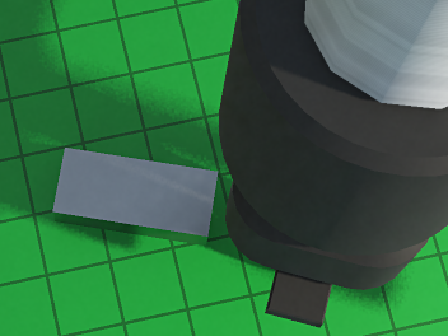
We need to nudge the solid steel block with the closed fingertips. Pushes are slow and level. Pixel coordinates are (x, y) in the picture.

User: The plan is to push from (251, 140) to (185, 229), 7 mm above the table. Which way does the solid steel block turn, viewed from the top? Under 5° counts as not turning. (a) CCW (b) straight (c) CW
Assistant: c
